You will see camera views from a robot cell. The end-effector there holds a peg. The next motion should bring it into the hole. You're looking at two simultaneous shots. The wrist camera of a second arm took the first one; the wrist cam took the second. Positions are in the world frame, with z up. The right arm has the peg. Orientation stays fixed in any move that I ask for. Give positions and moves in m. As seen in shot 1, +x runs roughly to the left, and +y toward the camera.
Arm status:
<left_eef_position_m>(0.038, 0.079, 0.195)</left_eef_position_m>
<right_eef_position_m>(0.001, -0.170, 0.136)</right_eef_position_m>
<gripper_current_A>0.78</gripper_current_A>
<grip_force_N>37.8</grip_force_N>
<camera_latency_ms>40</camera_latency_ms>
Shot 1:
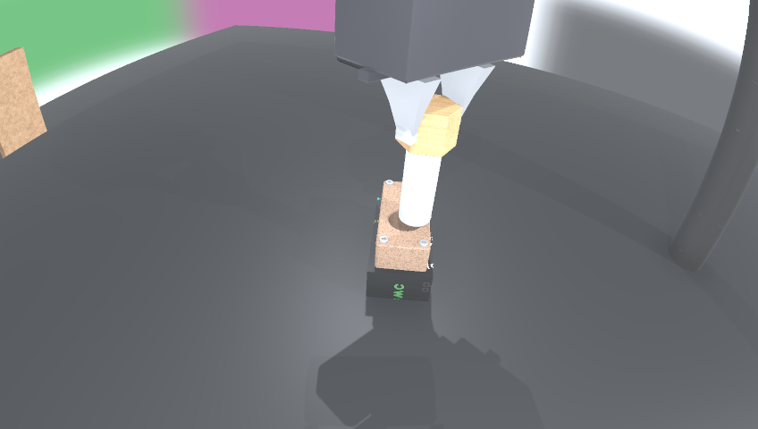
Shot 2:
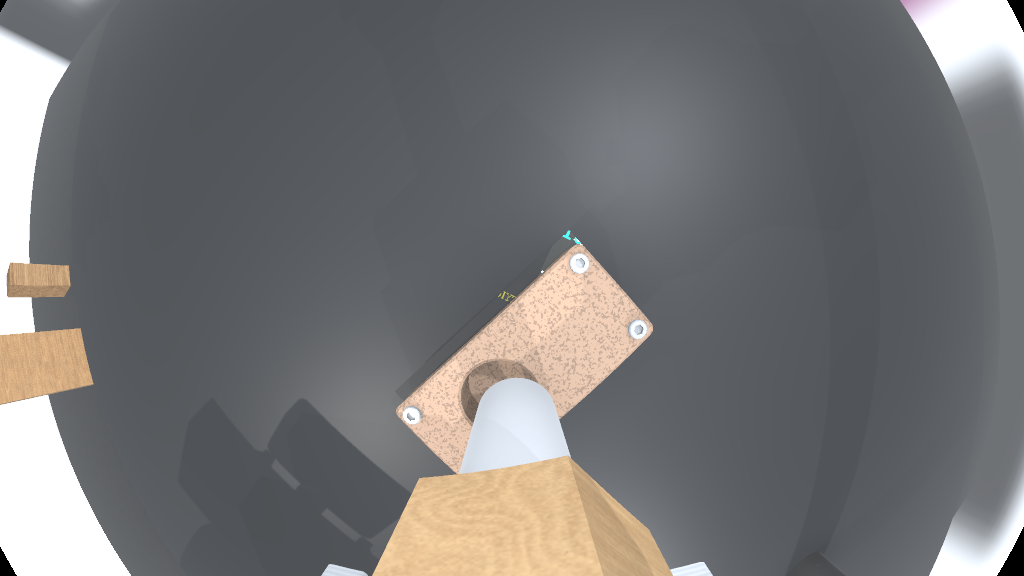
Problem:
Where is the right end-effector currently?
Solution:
(0.001, -0.170, 0.136)
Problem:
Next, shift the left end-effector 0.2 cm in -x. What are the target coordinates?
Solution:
(0.036, 0.079, 0.195)
